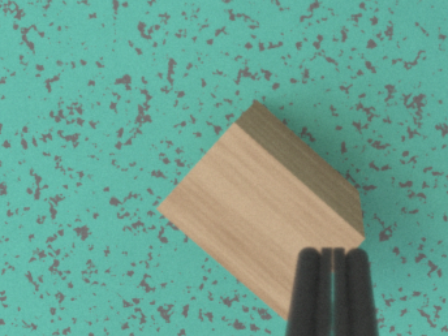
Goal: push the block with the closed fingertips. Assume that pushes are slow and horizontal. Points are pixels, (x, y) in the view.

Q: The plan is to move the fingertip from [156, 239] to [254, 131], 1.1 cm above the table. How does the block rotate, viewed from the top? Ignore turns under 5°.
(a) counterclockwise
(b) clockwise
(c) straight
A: b
